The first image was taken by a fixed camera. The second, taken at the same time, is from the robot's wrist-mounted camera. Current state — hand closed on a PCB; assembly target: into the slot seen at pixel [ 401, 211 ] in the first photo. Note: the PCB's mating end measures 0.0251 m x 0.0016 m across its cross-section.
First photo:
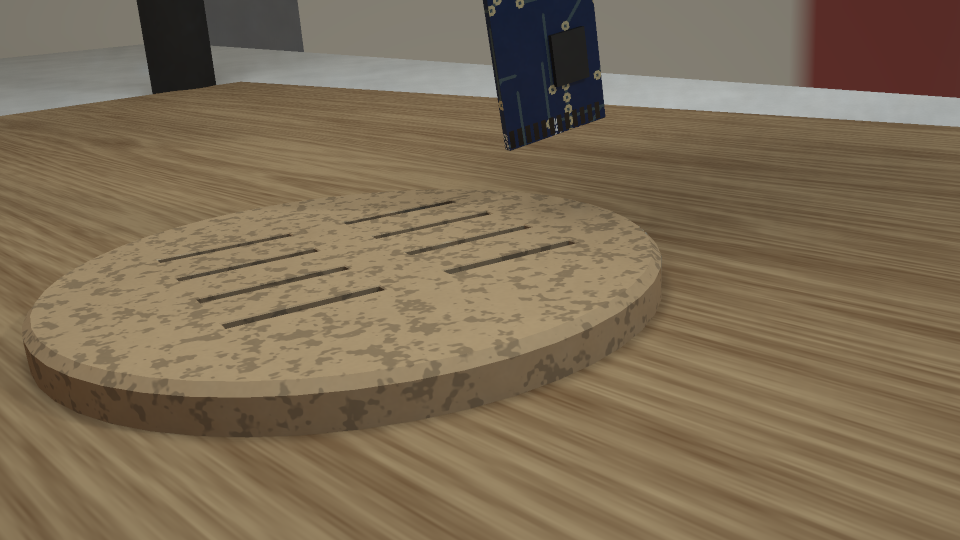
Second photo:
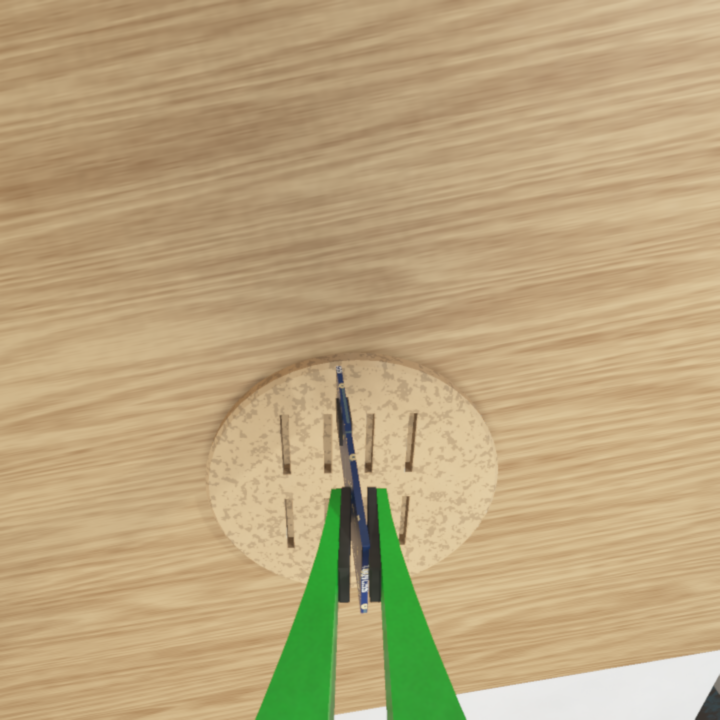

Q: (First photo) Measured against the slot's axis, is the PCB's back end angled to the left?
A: Yes
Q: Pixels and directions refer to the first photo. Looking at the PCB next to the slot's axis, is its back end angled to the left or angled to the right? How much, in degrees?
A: 5 deg left
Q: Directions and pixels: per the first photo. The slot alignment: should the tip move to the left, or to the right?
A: Left
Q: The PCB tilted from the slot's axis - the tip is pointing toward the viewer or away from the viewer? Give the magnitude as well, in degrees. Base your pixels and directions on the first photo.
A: 7 deg away
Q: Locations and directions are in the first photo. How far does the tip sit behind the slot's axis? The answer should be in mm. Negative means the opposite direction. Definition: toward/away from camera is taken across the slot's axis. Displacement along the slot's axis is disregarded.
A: -2
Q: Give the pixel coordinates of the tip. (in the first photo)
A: (556, 133)
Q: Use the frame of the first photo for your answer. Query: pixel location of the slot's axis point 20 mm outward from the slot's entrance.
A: (391, 119)
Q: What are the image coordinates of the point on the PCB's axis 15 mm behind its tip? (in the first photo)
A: (547, 62)
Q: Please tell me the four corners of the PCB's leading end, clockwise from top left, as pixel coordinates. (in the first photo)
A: (505, 150), (600, 116), (605, 117), (509, 151)
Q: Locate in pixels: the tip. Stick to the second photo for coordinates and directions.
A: (339, 398)
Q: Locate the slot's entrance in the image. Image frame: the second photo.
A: (285, 445)
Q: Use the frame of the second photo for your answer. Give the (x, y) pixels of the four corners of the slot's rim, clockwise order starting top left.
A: (279, 415), (287, 415), (290, 474), (283, 474)
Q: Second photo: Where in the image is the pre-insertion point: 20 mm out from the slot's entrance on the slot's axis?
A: (280, 484)
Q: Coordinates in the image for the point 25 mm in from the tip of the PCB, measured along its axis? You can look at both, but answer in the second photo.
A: (347, 458)
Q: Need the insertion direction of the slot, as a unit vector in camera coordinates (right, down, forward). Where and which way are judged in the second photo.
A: [-0.06, -0.46, 0.89]
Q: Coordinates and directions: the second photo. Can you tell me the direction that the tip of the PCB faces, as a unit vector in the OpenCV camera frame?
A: [-0.12, -0.57, 0.81]
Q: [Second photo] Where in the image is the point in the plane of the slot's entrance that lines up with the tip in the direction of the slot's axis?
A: (338, 375)
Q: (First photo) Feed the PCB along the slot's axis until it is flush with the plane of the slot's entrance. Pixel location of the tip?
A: (560, 202)
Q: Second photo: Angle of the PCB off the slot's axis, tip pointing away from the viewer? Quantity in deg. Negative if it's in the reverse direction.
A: -7
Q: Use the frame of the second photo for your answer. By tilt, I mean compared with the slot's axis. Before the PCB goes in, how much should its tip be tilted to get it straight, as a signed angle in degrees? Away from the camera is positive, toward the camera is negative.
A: +7°
